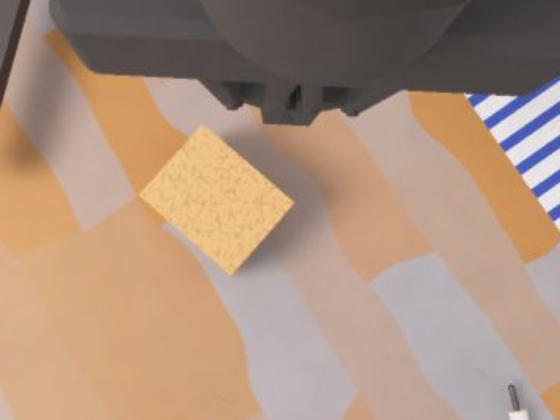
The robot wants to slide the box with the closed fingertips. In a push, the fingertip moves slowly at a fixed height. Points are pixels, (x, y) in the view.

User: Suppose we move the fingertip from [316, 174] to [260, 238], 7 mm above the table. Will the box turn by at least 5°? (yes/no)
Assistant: yes
